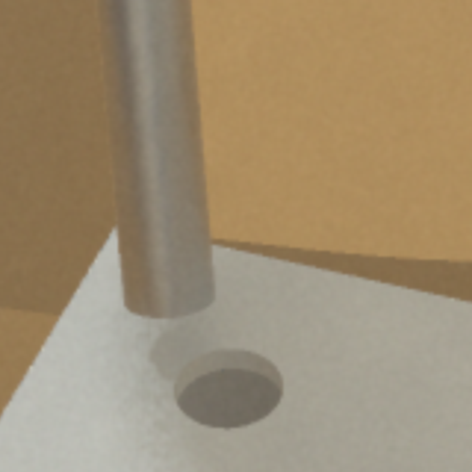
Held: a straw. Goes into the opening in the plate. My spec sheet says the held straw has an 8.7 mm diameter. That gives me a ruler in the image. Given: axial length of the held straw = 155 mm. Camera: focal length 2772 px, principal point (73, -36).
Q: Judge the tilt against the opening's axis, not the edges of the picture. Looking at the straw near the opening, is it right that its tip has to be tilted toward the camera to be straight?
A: No
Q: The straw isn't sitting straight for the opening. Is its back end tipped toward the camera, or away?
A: Away
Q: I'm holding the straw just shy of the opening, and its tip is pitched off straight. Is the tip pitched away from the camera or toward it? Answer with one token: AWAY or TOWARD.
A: TOWARD
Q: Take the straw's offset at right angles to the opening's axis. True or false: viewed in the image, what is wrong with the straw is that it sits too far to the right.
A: False
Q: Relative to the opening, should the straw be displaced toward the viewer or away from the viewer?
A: Toward the viewer
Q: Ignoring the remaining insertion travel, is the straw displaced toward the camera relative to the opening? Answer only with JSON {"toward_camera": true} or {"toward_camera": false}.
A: {"toward_camera": false}
